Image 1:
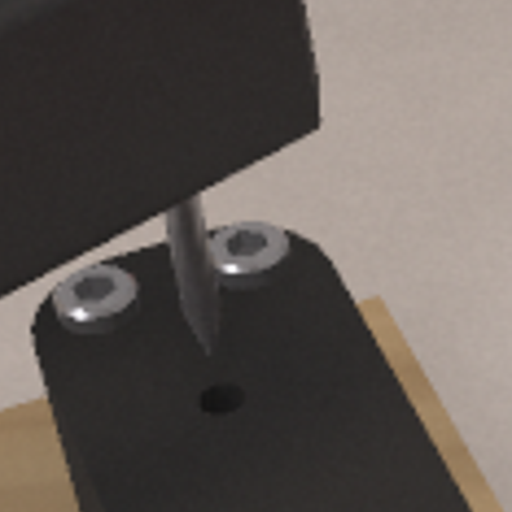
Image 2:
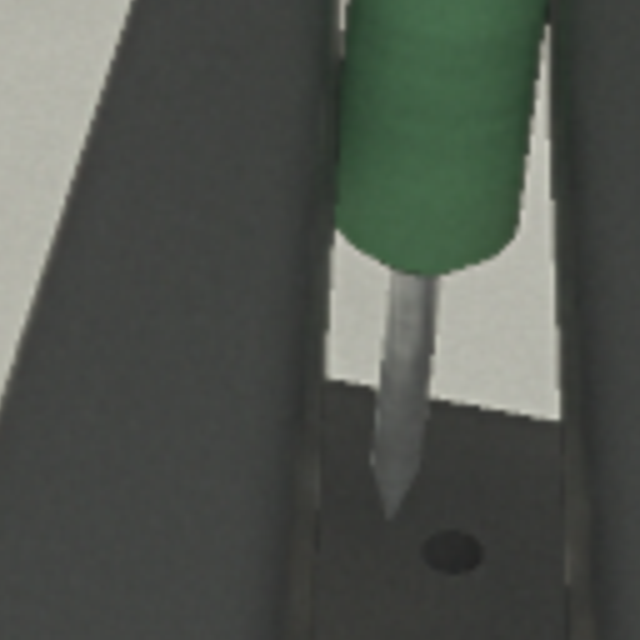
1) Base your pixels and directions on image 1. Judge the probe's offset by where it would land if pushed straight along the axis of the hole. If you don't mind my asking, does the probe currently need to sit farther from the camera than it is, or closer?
closer
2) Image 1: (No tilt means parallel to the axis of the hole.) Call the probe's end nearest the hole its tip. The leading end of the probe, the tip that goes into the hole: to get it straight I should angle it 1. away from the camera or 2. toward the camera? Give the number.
2
